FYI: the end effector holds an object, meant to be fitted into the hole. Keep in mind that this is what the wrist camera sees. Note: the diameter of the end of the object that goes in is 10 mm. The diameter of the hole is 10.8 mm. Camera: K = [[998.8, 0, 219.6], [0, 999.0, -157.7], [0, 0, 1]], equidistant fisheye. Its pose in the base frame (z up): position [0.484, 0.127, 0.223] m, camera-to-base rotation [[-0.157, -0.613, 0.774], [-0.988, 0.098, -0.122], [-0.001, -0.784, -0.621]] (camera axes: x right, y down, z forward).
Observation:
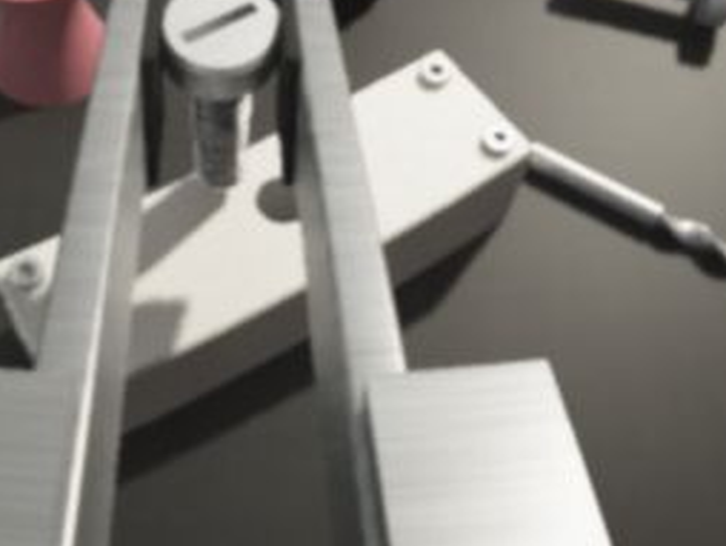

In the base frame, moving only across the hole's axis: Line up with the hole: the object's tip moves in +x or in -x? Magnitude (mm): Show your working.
Move right ≈ 11.8 mm, along [-0.21, -0.98, 0.00]
Move away from the camera ≈ -4.1 mm, along [0.98, -0.21, 0.00]
x: 11.8 × -0.21 + -4.1 × 0.98 = -6.5 mm
Final answer: -x, 6.5 mm

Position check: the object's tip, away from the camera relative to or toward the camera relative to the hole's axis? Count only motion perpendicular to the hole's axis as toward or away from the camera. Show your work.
Tip at (221, 168), hole at (283, 199)
Gap along the axis ≈ 3.7 mm
Pushed straight in, it lands at (221, 179)
Its miss has a component of 18.2 px away from the camera
Scale that way ≈ 4.42 px/mm
Offset = 18.2 / 4.42 = 4.1 mm
Final answer: Away

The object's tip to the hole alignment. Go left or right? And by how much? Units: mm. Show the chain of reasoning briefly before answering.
Tip at (221, 168), hole at (283, 199)
Gap along the axis ≈ 3.7 mm
Pushed straight in, it lands at (221, 179)
Its miss has a component of 62.7 px left
Scale that way ≈ 5.3 px/mm
Offset = 62.7 / 5.3 = 11.8 mm
Final answer: Right, 11.8 mm

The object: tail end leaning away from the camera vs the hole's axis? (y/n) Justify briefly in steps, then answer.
If it were straight, the object would be seen about 33° from end-on
It's seen about 30° from end-on
Its tail end leans 33 - 30 = 3° toward the camera, so its tip points away from the camera
Final answer: No

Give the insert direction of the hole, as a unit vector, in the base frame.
[0.00, 0.00, -1.00]

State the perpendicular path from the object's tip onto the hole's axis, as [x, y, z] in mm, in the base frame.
[-6.5, -10.7, 0.0]
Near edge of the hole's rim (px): (282, 224)
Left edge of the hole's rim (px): (254, 198)
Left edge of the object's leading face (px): (195, 167)
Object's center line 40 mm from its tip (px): (220, 40)
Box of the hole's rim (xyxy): [254, 176, 311, 224]
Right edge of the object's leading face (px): (246, 169)
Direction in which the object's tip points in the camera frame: [0.01, 0.75, 0.66]
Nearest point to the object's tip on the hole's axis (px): (284, 189)
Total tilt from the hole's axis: 3°
